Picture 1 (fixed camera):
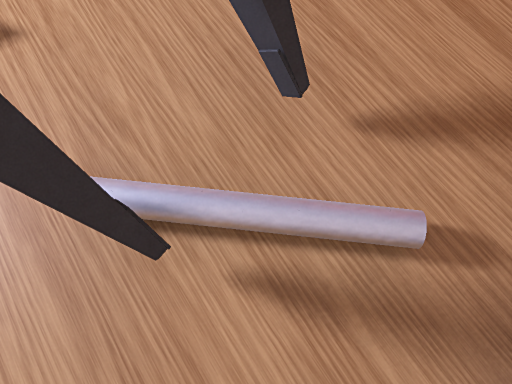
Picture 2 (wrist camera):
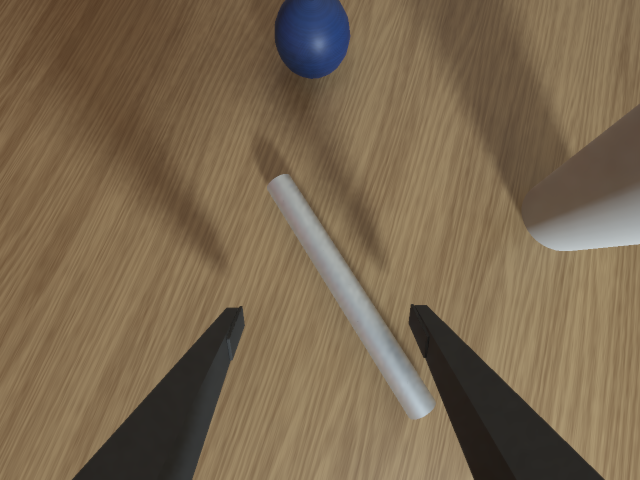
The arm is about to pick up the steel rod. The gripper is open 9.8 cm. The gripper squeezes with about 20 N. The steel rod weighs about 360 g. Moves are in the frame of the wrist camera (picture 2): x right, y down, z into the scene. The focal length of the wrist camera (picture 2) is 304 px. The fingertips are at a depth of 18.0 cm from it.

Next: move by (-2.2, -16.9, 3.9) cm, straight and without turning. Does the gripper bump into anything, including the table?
No
